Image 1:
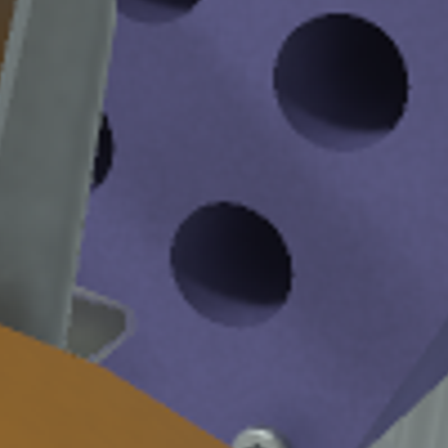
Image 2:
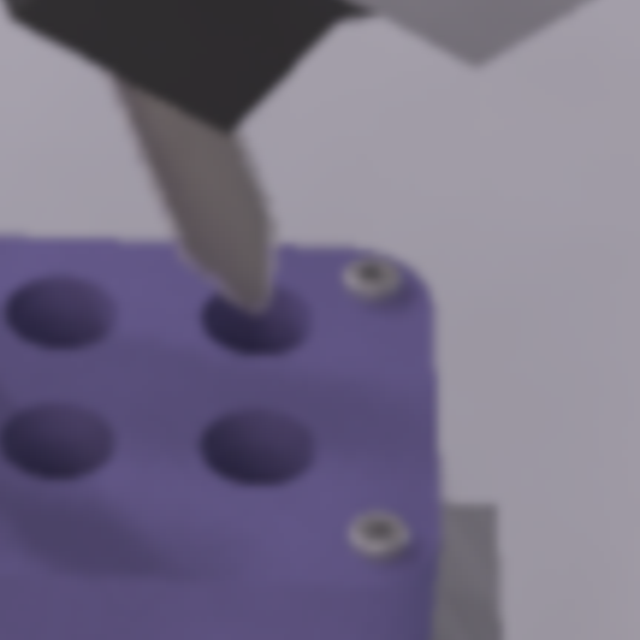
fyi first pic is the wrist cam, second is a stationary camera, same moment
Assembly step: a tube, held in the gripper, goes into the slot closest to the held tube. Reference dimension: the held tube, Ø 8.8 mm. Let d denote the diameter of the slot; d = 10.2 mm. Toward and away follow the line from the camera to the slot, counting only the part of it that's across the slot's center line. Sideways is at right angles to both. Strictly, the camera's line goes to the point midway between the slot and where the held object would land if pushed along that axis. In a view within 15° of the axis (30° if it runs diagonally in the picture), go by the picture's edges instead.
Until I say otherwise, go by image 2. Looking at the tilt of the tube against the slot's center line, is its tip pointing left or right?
right
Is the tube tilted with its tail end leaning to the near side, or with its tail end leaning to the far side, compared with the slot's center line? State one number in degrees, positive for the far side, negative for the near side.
-4
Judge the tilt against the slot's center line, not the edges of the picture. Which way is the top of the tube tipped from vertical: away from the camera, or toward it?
toward
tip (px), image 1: (125, 320)
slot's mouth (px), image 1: (230, 265)
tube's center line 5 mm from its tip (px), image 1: (73, 329)
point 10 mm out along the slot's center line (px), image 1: (170, 305)
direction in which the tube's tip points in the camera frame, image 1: [0.84, -0.13, 0.53]
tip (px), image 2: (257, 304)
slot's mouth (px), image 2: (257, 447)
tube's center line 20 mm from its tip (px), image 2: (184, 129)
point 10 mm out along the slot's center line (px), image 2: (264, 358)
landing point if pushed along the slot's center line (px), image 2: (248, 446)
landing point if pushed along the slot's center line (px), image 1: (222, 257)
